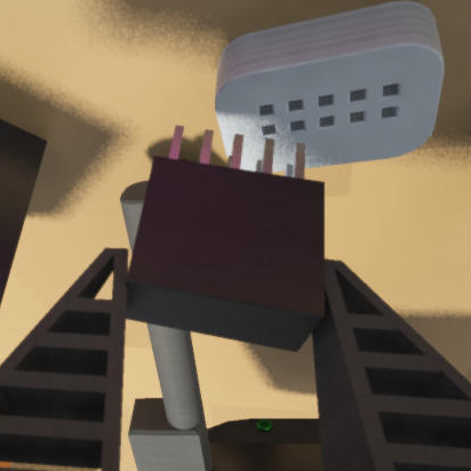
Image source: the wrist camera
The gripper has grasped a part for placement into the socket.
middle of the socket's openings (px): (326, 112)
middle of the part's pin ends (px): (235, 148)
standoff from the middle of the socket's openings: 10.9 mm
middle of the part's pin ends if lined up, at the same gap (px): (328, 157)
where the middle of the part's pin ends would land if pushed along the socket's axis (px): (237, 104)
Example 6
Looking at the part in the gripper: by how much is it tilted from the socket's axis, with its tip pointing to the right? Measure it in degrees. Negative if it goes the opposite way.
2
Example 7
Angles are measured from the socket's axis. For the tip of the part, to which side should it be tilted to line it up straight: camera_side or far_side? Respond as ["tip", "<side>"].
["tip", "camera_side"]
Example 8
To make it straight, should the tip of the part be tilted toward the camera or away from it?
The tip should be tilted 3° toward the camera.
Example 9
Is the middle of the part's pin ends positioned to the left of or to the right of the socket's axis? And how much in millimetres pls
left, 15.2 mm
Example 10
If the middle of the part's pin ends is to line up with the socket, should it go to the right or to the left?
right
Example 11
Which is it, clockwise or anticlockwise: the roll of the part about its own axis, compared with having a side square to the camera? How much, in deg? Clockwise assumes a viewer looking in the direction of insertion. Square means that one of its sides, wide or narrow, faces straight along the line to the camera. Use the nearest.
clockwise, 7 degrees
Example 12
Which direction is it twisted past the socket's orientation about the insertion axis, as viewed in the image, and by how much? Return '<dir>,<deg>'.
clockwise,21
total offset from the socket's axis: 15.7 mm
